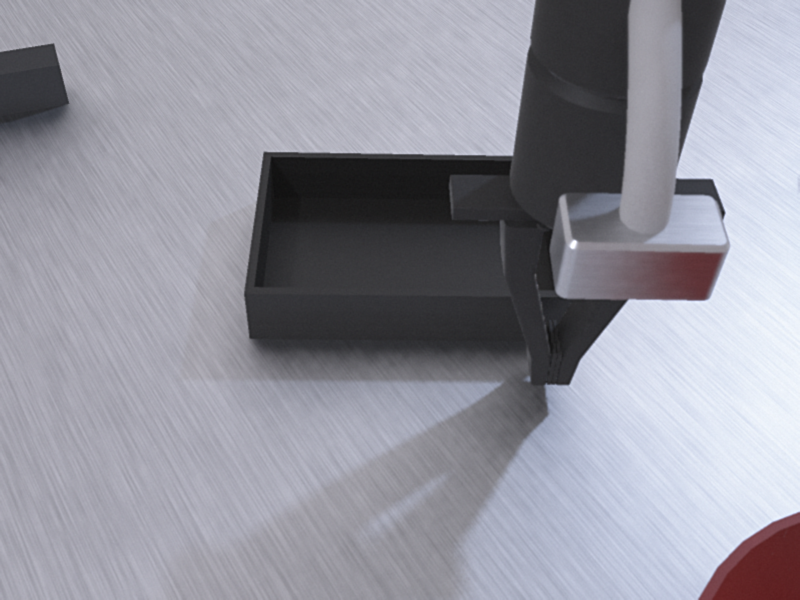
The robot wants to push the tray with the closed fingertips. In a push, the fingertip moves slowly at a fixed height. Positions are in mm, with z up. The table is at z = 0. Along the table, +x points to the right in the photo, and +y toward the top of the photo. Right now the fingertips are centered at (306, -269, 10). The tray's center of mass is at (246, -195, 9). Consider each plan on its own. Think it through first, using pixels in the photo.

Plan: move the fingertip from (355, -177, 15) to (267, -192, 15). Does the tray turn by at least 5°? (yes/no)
Center of mass: (409, 250)
Path: (628, 220) to (451, 238)
The line of the push goes through the center of mass.
That leaves almost no lever to turn it.
Answer: no

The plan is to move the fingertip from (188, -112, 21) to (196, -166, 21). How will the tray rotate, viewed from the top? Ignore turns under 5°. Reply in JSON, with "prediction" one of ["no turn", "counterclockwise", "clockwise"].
Center of mass: (409, 250)
Path: (300, 125) to (307, 190)
Looking along the push, its line passes 46 mm right of the center of mass.
Pushing on the right turns it counterclockwise.
Answer: {"prediction": "counterclockwise"}

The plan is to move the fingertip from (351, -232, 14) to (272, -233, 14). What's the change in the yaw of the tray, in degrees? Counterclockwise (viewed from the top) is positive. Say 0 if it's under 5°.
Center of mass: (409, 250)
Path: (640, 302) to (467, 300)
Looking along the push, its line passes 38 mm left of the center of mass.
Pushing on the left turns it clockwise.
Answer: -17

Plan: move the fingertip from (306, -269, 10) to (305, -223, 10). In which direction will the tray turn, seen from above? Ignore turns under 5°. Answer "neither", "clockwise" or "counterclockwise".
Center of mass: (409, 250)
Path: (548, 367) to (536, 291)
Looking along the push, its line passes 58 mm right of the center of mass.
Pushing on the right turns it counterclockwise.
Answer: counterclockwise
